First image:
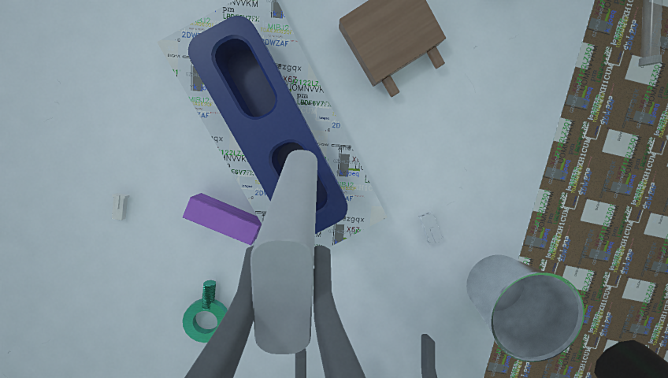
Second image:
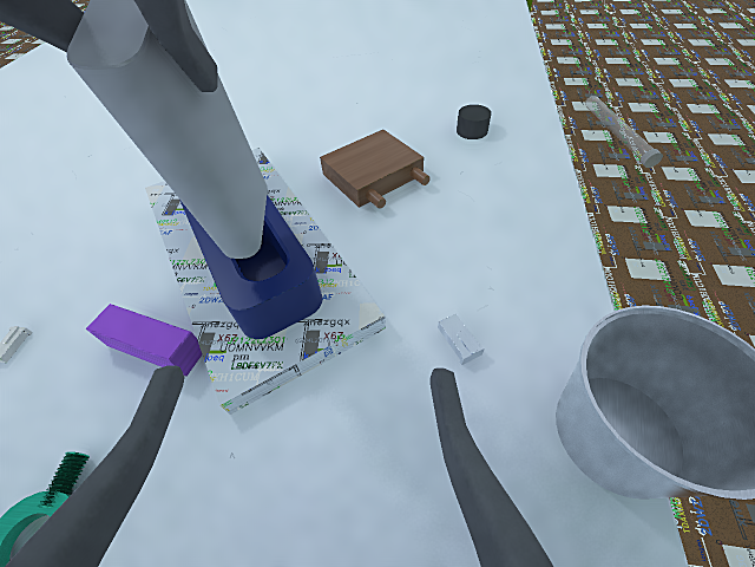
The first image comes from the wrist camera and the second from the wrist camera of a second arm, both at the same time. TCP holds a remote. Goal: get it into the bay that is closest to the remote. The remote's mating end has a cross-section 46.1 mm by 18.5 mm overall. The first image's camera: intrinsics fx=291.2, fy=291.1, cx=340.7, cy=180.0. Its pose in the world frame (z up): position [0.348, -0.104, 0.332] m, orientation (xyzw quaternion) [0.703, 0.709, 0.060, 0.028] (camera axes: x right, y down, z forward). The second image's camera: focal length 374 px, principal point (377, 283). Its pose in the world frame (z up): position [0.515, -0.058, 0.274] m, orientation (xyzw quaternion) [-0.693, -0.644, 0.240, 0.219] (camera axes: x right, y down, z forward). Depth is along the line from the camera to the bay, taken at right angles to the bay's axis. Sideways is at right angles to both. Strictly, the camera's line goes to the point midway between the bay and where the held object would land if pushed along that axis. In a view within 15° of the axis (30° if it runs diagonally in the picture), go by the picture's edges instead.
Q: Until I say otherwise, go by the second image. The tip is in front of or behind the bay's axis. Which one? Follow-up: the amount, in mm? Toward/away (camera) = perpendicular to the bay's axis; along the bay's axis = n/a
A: 3 mm in front
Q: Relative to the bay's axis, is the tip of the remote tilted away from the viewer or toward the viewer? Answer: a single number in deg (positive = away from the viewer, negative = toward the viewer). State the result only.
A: +14
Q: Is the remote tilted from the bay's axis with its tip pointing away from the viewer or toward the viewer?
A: Away
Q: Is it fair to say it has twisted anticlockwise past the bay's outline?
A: No
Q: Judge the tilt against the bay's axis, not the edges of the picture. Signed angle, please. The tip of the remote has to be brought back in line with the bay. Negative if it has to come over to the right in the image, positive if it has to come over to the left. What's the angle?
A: 5°
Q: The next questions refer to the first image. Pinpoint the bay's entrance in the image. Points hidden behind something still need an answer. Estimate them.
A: (299, 178)
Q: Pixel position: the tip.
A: (301, 186)
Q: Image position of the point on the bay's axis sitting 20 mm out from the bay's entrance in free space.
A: (296, 182)
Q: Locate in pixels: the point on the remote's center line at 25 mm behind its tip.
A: (298, 203)
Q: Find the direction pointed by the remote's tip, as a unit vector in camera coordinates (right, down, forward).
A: [-0.06, -0.36, 0.93]
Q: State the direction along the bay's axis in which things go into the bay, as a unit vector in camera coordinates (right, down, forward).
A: [-0.05, -0.12, 0.99]
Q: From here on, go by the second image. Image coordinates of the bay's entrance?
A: (253, 243)
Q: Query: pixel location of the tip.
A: (245, 216)
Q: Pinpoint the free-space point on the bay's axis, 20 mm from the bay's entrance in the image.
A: (240, 215)
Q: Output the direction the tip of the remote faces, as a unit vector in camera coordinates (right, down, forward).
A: [0.01, 0.40, 0.92]
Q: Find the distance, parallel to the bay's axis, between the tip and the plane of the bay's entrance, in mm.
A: 20 mm
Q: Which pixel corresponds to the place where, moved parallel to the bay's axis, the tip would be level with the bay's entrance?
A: (258, 246)
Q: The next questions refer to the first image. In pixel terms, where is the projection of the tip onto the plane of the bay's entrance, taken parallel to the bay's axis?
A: (304, 181)
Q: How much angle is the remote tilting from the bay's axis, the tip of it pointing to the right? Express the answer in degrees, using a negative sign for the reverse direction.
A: -1
